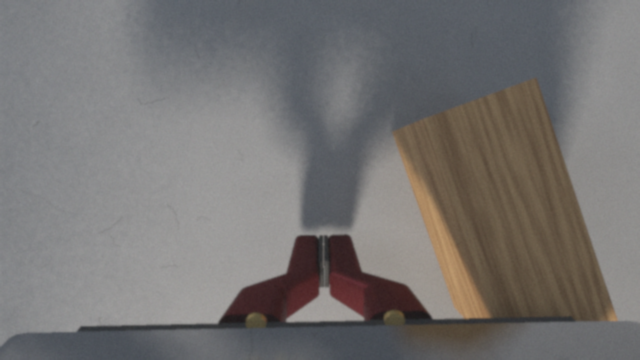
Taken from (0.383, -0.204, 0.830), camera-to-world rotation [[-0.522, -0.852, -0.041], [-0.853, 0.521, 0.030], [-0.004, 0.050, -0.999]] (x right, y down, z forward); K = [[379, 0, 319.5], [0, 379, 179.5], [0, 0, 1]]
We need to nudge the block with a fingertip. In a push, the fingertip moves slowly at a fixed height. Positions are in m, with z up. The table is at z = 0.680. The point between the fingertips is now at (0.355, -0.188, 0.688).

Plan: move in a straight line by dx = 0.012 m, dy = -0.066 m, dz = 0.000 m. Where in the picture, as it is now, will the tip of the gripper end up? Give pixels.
(457, 128)

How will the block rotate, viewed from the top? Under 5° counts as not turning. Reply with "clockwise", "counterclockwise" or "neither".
clockwise
